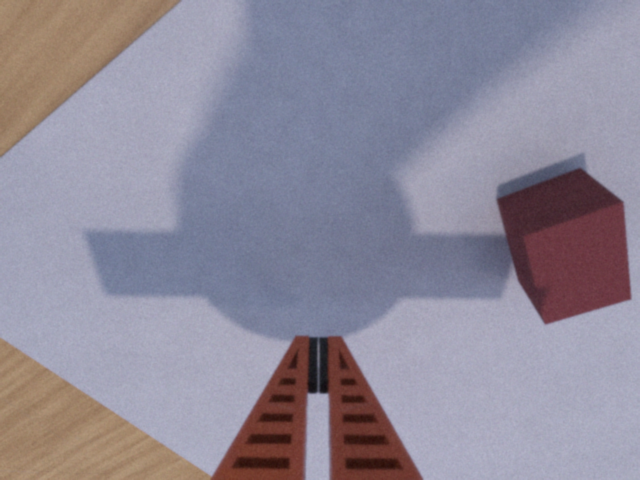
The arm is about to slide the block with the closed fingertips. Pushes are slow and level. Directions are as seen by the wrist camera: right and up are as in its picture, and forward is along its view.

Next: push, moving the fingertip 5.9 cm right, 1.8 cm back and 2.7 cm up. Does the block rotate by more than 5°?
Yes

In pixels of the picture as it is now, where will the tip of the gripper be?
[573, 244]
